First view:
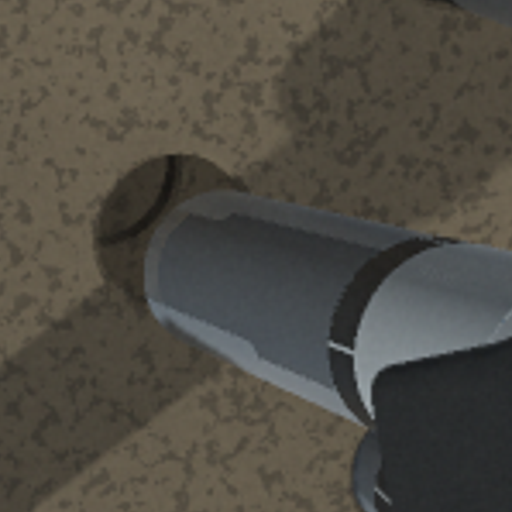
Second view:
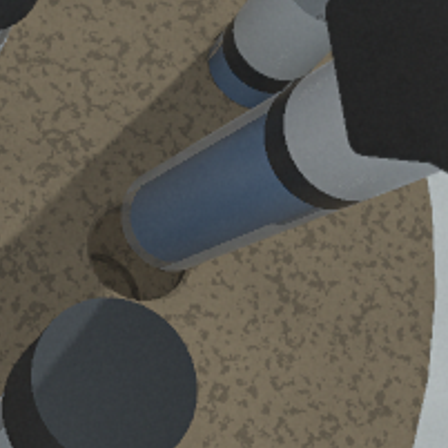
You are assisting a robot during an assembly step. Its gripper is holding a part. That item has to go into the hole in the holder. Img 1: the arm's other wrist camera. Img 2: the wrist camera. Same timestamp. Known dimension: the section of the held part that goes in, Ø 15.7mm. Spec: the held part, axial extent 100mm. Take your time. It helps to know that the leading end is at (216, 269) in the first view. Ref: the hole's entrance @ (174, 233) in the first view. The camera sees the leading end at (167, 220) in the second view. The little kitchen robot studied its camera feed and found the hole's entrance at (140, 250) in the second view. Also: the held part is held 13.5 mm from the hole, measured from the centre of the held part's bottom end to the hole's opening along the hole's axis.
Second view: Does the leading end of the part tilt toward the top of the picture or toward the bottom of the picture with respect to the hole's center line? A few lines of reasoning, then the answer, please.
Leading end at (167, 220)
50 mm back along its center line: (327, 142)
If it were straight, that would be at (306, 74)
The difference has a component of 63.5 px toward the bottom of the picture
At about 7.72 px/mm, that's 63.5 / 7.72 = 8.2 mm
Its rear end leans asin(8.2 / 50) = 9° that way, so its leading end points toward the top of the picture
Answer: up

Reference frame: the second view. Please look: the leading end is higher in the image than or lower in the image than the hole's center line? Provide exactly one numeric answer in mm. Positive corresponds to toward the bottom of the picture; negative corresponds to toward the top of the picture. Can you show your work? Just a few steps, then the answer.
Leading end at (167, 220), hole at (140, 250)
Gap along the axis ≈ 13.5 mm
Pushed straight in, it lands at (140, 249)
Its miss has a component of 0.5 px toward the top of the picture
Scale that way ≈ 5.94 px/mm
Offset = 0.5 / 5.94 = 0.1 mm
Answer: -0.1

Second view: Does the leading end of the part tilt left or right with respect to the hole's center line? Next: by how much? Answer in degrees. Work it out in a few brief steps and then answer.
Leading end at (167, 220)
50 mm back along its center line: (327, 142)
If it were straight, that would be at (306, 74)
The difference has a component of 17.8 px right
At about 7.92 px/mm, that's 17.8 / 7.92 = 2.2 mm
Its rear end leans asin(2.2 / 50) = 3° that way, so its leading end points left
Answer: left, 3°
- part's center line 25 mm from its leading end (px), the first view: (308, 300)
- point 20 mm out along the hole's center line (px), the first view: (238, 287)
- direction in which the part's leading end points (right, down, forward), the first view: [-0.20, -0.25, 0.95]
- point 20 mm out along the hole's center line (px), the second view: (182, 205)
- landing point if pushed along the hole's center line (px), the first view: (174, 233)

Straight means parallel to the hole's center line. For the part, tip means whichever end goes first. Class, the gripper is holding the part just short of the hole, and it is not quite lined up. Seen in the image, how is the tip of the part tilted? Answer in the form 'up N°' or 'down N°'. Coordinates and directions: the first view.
down 10°

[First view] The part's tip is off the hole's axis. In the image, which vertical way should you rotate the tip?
Up
